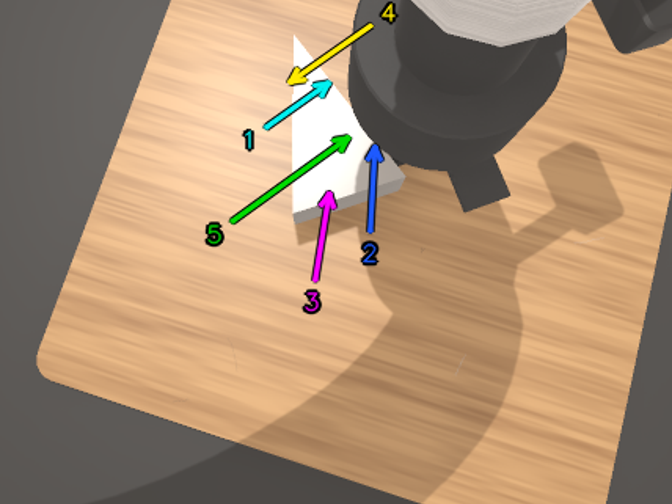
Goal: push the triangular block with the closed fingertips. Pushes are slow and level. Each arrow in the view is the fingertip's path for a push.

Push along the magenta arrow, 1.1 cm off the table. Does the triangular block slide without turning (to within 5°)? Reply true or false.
true
